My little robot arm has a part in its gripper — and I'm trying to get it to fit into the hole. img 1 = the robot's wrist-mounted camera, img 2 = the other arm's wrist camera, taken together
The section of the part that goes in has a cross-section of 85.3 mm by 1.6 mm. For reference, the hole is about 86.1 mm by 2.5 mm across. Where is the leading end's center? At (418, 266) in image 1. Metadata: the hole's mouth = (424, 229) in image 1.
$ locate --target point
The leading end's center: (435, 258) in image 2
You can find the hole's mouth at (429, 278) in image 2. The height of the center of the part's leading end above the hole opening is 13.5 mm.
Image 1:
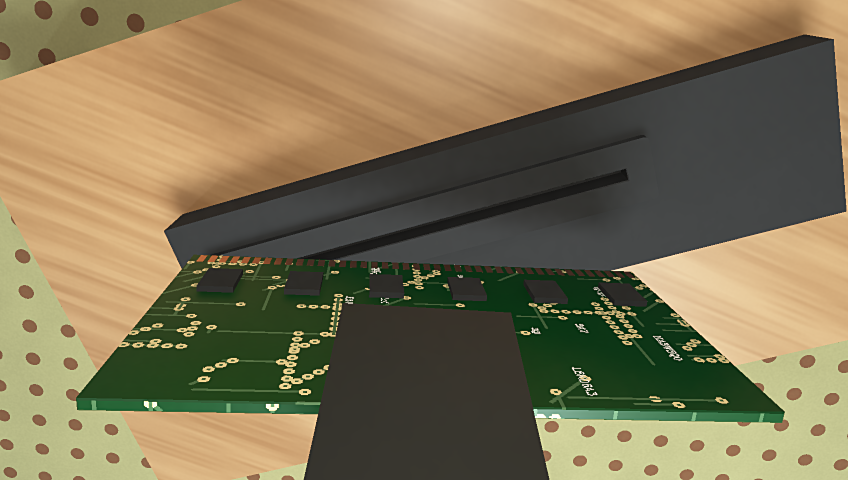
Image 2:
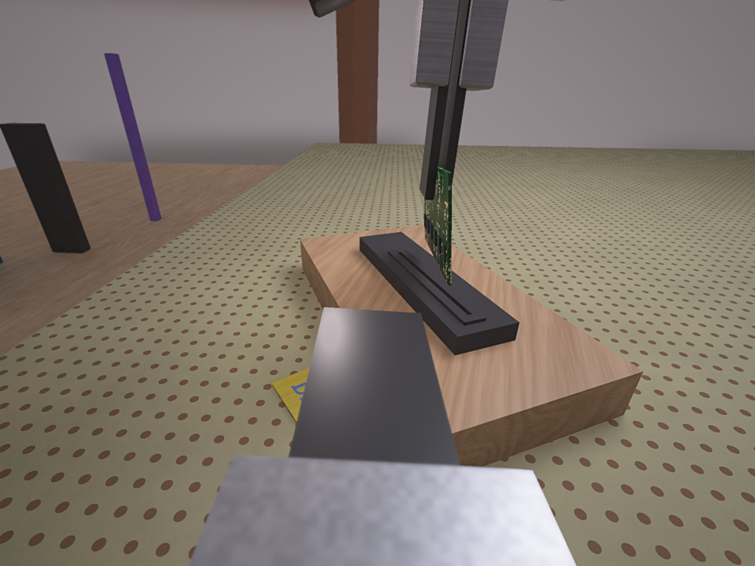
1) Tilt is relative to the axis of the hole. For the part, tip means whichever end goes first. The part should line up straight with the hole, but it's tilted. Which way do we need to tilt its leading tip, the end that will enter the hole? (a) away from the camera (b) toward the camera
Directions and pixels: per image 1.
b
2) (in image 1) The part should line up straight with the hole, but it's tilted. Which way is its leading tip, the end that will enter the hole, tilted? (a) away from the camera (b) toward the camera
a
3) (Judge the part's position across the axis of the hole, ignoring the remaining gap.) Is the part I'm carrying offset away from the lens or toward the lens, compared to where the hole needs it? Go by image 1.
It's offset away from the lens.
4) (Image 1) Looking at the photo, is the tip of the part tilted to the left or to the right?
To the left.
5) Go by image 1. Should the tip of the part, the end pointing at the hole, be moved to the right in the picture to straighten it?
Yes
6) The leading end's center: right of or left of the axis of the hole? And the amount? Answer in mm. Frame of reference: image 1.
Left, 1 mm
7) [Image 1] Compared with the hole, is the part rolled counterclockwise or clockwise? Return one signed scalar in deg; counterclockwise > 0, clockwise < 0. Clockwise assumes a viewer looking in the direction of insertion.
-21
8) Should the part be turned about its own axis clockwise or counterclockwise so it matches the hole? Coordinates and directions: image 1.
Counterclockwise
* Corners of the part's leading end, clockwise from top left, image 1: (205, 254), (621, 270), (620, 278), (205, 262)
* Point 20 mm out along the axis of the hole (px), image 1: (421, 268)
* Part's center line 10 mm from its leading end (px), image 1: (422, 285)
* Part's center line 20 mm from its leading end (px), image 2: (435, 224)
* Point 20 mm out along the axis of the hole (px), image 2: (432, 247)
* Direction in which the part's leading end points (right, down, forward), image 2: [0.08, 0.92, 0.38]
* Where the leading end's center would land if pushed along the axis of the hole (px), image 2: (433, 278)
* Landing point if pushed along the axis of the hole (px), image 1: (421, 241)
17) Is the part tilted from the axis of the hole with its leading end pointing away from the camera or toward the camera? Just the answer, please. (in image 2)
Toward
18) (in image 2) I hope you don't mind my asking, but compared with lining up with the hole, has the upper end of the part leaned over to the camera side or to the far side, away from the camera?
Far side
